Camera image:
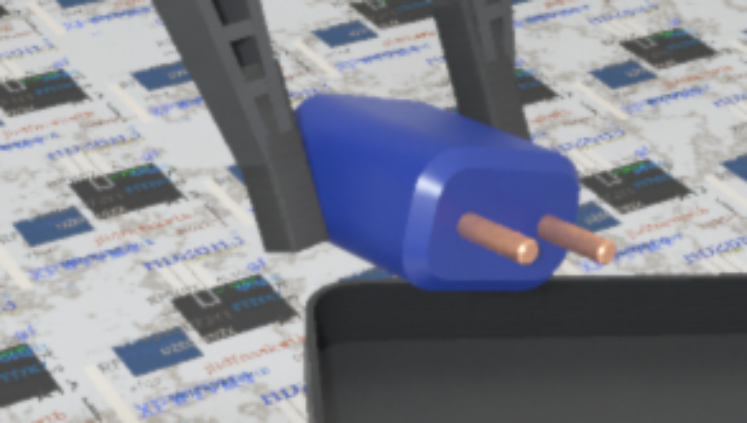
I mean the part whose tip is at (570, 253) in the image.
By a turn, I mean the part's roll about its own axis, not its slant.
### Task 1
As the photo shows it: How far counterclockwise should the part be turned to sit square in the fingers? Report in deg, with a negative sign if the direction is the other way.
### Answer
20

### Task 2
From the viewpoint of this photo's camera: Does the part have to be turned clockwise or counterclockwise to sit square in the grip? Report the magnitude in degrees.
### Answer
Counterclockwise, 20 degrees

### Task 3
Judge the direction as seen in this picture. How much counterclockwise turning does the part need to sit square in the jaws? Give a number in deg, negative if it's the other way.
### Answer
20

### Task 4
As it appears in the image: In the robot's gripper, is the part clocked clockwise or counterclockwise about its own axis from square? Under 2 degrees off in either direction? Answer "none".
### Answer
Clockwise
